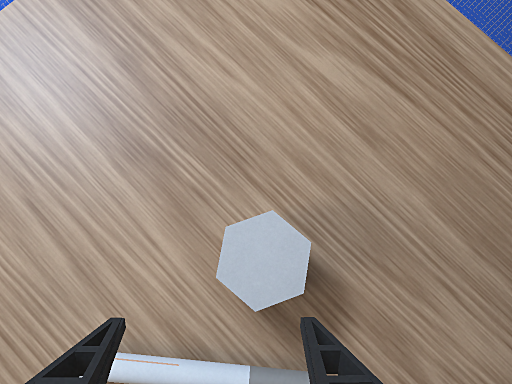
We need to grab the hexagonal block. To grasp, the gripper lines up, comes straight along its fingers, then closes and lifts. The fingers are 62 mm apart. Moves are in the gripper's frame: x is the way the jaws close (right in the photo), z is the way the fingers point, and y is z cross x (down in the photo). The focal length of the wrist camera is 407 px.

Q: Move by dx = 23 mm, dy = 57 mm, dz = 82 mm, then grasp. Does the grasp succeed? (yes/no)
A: no

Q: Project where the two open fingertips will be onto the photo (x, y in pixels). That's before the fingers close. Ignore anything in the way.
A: [212, 300] and [315, 300]
